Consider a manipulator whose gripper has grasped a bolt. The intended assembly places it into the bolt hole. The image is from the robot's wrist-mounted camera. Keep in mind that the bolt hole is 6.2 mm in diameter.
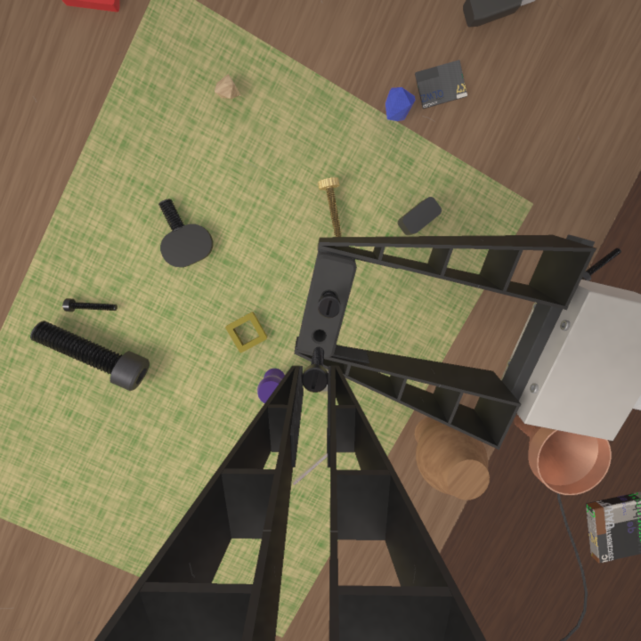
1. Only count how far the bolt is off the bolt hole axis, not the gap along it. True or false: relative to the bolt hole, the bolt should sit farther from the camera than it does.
False
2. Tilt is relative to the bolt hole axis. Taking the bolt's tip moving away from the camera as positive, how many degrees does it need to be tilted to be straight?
-8°
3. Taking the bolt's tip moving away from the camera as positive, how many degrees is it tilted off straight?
8°
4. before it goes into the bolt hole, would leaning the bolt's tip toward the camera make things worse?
no
